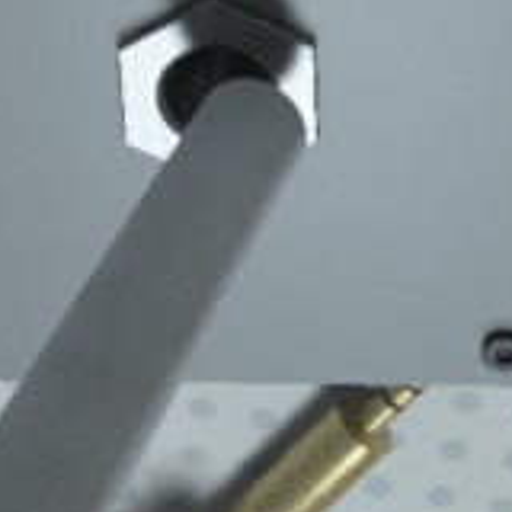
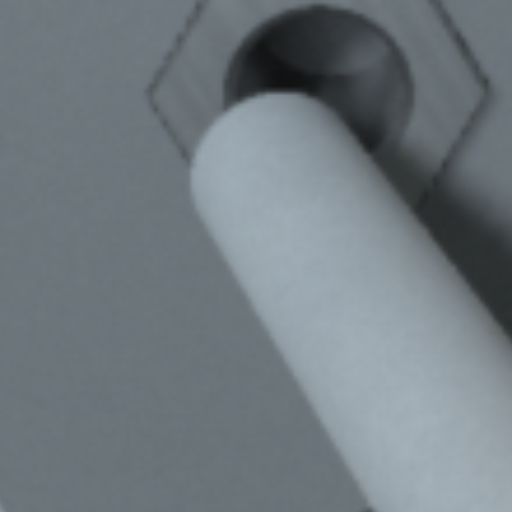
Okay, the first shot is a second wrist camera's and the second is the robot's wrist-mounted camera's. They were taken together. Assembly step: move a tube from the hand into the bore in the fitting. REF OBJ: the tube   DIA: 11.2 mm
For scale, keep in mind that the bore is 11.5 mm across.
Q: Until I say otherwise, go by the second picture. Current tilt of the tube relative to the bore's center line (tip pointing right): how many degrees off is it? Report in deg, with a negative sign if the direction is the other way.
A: -16
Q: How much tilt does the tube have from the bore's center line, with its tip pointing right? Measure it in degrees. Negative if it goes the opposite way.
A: -16
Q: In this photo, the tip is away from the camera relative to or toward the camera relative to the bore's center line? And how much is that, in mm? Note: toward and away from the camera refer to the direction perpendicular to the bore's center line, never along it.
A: away, 3.0 mm
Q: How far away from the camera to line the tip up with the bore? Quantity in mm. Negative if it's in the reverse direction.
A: -3.0
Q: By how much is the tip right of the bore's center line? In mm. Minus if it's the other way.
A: -2.3
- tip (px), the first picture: (252, 129)
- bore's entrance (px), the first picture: (218, 97)
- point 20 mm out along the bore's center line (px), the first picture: (213, 211)
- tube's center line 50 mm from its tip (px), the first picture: (96, 394)
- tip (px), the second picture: (273, 172)
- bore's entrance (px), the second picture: (318, 96)
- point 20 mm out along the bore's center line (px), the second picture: (306, 201)
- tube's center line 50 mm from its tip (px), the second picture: (491, 493)
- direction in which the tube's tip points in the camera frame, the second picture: [-0.37, -0.18, 0.91]
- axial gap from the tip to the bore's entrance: 7.5 mm
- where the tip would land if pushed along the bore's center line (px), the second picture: (279, 134)
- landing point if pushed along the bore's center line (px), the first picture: (253, 88)
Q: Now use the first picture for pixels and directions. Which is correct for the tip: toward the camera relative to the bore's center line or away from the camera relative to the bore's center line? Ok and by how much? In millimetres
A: toward, 1.2 mm
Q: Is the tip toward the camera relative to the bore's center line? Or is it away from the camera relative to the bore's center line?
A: toward
